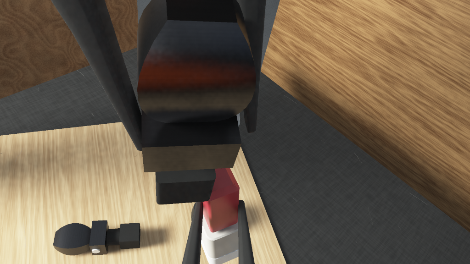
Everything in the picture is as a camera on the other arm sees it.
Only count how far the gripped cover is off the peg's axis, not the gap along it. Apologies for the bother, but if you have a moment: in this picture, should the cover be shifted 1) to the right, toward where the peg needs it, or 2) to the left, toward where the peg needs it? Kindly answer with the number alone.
1
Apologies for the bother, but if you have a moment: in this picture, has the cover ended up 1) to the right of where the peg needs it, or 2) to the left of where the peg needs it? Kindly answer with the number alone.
2
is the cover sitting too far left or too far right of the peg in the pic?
too far left
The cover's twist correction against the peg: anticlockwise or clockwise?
The twist correction is anticlockwise.
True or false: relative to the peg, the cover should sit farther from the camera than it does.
True
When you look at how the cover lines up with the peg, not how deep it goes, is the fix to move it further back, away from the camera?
Yes
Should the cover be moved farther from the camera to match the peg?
Yes
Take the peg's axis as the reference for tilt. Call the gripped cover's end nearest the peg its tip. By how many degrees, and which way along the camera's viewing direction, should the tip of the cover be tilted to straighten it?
7° toward the camera
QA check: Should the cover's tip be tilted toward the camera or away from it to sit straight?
The tip should be tilted 7° toward the camera.
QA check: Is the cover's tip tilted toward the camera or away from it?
The tip is tilted 7° away from the camera.
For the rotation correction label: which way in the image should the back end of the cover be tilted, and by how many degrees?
Left, 8°
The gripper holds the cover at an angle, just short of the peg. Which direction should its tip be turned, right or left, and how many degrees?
Right, 8 degrees
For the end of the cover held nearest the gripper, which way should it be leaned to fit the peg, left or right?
left
